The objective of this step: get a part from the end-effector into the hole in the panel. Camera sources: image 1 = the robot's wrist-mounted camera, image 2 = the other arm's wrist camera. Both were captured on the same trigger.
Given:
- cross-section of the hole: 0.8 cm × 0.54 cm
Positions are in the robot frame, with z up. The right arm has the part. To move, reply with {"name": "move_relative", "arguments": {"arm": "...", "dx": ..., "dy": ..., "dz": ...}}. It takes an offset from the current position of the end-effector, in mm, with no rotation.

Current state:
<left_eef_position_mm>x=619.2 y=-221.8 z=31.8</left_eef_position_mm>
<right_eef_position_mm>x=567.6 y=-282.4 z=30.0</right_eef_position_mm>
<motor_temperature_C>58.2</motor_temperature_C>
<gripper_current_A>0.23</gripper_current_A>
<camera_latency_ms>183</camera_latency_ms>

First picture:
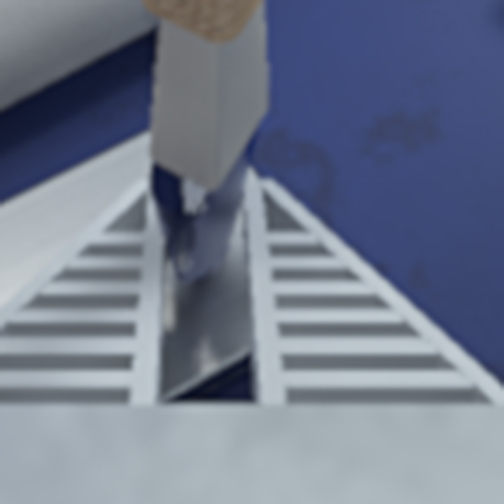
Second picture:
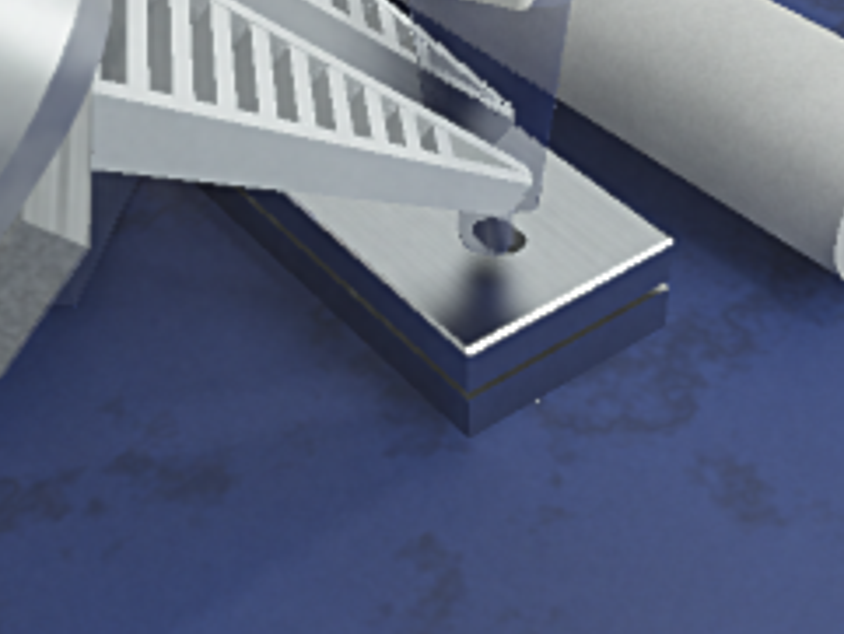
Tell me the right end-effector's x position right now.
567.6
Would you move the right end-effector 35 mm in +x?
{"name": "move_relative", "arguments": {"arm": "right", "dx": 35.0, "dy": 0.0, "dz": 0.0}}
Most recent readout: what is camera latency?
183 ms
